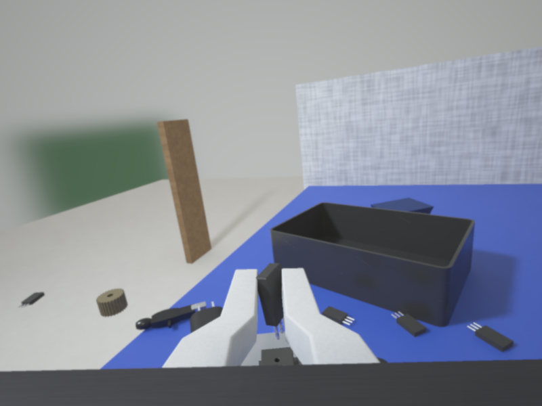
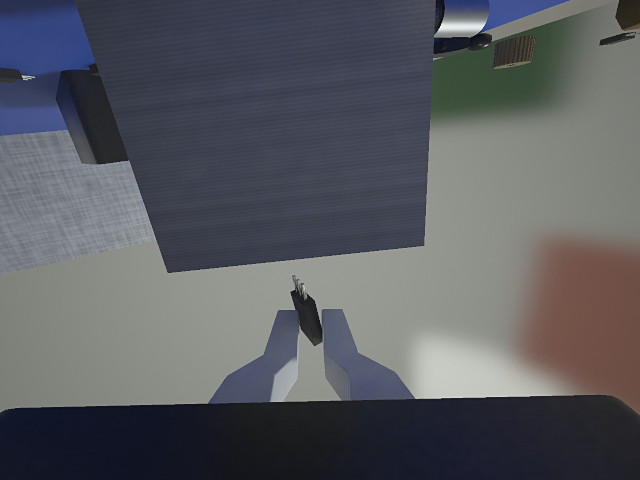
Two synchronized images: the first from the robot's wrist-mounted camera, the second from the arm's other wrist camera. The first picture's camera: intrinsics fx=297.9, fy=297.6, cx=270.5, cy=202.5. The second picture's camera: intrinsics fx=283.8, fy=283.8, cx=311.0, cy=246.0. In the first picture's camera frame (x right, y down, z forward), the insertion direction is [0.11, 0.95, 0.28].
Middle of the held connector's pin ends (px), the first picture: x=282, y=332
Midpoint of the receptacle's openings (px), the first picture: x=277, y=366
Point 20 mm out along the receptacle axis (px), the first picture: x=271, y=322
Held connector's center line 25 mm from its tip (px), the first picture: x=268, y=272
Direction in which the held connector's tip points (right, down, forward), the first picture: [0.21, 0.95, 0.22]
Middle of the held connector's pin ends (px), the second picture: x=297, y=279
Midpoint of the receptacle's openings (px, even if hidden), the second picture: x=302, y=246
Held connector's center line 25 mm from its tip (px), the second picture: x=312, y=333
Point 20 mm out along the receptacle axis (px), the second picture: x=308, y=298
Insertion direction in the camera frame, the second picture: [-0.11, -0.92, -0.38]
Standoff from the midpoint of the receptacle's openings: 13.4 mm
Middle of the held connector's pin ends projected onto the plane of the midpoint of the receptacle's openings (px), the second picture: x=292, y=244
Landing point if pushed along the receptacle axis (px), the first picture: x=285, y=360
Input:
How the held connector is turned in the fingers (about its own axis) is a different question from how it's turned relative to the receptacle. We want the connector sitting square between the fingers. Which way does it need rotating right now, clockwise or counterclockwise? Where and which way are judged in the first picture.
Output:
It needs rotating counterclockwise, by 27.4°.
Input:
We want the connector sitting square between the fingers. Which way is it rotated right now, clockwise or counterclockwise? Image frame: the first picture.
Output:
Right now it's rotated clockwise, by 27.4°.
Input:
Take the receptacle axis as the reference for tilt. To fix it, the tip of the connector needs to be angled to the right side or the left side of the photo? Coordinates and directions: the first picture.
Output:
It needs to be angled to the left side.
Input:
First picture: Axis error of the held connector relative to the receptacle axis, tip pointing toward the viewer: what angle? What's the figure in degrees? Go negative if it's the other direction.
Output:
+3.5
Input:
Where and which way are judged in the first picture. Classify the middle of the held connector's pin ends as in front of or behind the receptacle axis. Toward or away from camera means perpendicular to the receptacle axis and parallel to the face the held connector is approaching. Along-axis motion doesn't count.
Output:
Behind
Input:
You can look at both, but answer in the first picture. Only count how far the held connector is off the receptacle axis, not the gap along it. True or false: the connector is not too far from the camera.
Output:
False
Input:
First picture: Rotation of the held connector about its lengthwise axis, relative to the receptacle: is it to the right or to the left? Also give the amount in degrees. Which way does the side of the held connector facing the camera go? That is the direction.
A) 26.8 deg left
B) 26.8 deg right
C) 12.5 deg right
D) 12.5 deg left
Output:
A
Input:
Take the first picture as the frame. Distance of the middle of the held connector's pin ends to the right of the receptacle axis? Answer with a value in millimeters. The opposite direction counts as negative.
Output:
+3.3
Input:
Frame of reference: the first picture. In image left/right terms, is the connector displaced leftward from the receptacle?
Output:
No
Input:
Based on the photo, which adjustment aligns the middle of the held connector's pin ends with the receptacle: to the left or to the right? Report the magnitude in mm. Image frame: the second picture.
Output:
Right, 3.0 mm
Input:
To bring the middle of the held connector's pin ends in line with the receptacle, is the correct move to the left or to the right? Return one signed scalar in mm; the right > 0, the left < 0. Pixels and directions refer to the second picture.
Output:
+3.0
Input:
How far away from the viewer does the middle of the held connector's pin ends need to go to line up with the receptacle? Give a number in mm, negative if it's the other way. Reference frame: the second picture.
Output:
-2.8
